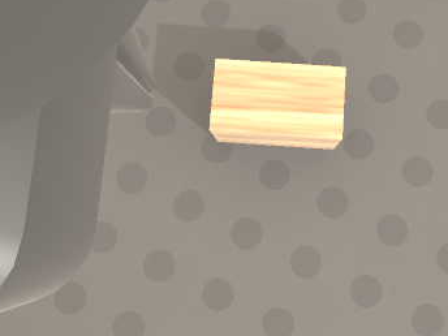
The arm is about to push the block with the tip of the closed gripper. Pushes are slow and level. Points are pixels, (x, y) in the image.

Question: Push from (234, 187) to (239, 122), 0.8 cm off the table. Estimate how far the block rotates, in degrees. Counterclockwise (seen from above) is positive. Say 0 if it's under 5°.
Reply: -31
